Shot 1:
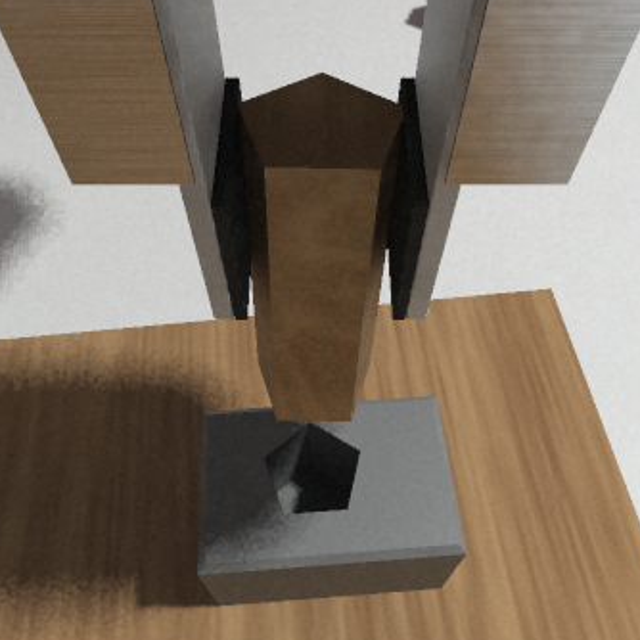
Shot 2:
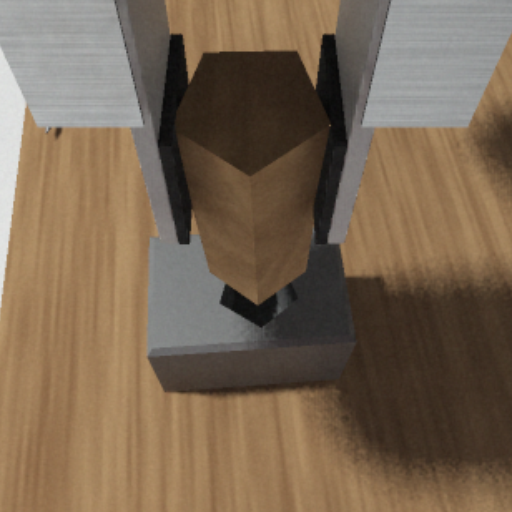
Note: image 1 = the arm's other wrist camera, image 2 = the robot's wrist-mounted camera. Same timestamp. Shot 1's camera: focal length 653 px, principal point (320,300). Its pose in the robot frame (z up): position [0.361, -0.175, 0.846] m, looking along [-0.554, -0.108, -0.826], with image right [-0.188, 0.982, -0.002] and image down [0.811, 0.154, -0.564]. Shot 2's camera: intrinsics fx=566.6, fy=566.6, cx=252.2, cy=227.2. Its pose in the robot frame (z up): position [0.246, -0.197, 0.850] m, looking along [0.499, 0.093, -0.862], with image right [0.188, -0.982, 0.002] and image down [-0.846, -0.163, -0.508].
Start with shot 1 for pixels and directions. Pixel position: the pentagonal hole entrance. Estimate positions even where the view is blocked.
(313,469)
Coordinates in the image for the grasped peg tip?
(314,378)
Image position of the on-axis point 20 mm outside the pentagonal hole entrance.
(312,434)
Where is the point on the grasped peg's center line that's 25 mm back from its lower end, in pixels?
(316,292)
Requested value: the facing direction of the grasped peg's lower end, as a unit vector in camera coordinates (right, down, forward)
[-0.03, 0.65, 0.76]
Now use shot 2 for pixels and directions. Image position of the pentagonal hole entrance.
(258,288)
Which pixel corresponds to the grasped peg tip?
(257,257)
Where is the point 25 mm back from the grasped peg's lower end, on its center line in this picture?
(255,208)
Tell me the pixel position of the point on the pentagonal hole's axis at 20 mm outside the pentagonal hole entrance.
(258,256)
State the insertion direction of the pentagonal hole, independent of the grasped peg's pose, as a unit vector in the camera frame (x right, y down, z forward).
[0.00, 0.51, 0.86]
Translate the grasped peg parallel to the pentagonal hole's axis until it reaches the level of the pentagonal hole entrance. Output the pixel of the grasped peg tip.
(256,310)
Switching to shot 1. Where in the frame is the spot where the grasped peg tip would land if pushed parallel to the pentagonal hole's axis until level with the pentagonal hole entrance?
(315,442)
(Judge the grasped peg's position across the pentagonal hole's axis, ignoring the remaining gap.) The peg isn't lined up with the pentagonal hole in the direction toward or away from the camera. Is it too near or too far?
Too far
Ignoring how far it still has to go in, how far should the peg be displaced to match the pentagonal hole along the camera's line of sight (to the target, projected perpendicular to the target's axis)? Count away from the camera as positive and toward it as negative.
-6.4 mm
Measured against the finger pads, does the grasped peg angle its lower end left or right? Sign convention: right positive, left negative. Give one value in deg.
-1.5
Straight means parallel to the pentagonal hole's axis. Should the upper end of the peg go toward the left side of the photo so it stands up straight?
Yes
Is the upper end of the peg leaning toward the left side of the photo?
No
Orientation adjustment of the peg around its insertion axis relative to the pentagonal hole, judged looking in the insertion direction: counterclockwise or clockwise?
counterclockwise
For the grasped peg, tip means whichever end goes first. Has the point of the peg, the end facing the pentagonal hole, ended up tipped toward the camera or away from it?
Toward the camera
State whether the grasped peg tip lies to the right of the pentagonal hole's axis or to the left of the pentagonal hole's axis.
Right
